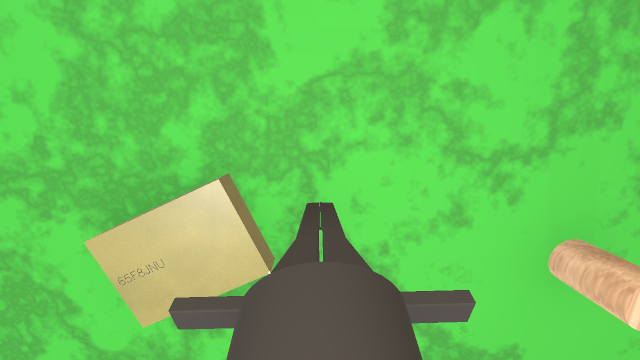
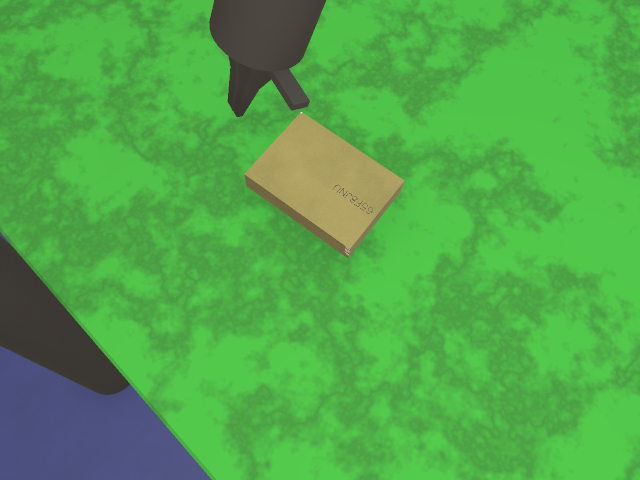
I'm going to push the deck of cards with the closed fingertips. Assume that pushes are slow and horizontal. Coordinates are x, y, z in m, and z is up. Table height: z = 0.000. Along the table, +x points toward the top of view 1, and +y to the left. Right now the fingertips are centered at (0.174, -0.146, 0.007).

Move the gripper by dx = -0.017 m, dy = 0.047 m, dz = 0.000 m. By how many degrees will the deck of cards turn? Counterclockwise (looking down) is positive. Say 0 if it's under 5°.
0

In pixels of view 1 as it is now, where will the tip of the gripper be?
(237, 233)

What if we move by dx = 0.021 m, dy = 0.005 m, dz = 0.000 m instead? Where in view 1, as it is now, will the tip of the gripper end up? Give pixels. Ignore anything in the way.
(310, 168)

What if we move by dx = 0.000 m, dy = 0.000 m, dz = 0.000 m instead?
(319, 206)

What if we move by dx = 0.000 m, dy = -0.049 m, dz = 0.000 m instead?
(408, 205)
